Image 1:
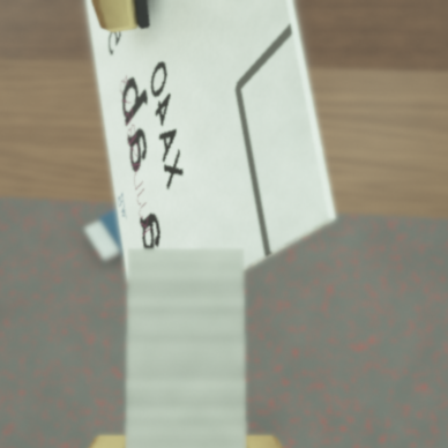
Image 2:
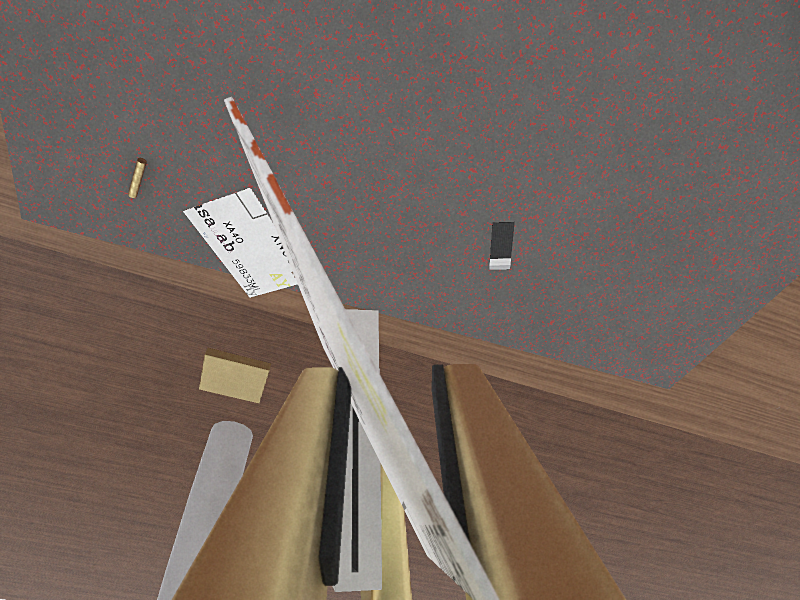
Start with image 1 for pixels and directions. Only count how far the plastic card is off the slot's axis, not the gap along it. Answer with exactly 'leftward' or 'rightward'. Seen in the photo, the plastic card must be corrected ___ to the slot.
leftward
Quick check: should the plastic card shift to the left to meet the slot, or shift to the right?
It should shift to the left.
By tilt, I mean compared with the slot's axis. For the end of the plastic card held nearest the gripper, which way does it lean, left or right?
left
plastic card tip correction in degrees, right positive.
-9
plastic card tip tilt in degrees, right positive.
9
